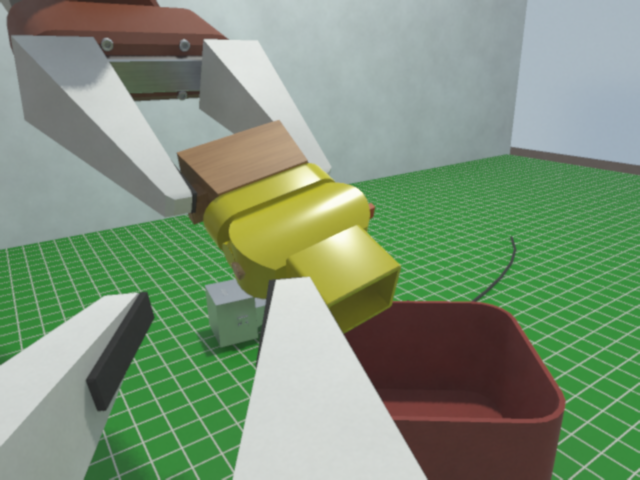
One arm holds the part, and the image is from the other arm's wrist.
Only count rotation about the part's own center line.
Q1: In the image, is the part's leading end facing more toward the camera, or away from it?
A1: toward
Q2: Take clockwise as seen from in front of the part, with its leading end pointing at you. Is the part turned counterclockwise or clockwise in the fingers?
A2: counterclockwise
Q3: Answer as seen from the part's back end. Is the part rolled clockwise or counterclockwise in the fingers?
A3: clockwise
